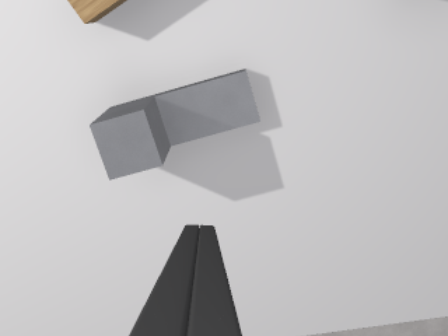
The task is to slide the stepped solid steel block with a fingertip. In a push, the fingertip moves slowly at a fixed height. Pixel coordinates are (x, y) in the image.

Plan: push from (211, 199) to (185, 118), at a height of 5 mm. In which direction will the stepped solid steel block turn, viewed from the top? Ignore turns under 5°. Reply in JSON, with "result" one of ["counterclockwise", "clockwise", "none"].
{"result": "counterclockwise"}
